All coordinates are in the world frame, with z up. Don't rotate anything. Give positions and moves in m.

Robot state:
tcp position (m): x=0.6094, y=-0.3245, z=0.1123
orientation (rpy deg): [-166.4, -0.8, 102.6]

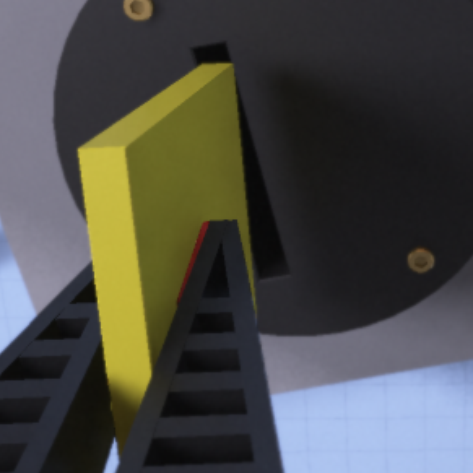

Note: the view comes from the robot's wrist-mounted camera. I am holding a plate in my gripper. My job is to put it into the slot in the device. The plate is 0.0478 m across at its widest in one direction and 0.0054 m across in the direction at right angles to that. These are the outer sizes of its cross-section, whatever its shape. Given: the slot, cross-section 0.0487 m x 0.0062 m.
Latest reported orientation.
[-166.4, -0.8, 102.6]
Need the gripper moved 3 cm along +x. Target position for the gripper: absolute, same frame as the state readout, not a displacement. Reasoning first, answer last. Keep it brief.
Now at x=0.6094, y=-0.3245, z=0.1123
Move by x=0.0300, y=0.0000, z=0.0000
x: 0.6094 + 0.0300 = 0.6394
y: -0.3245 + 0.0000 = -0.3245
z: 0.1123 + 0.0000 = 0.1123
So: x=0.6394, y=-0.3245, z=0.1123
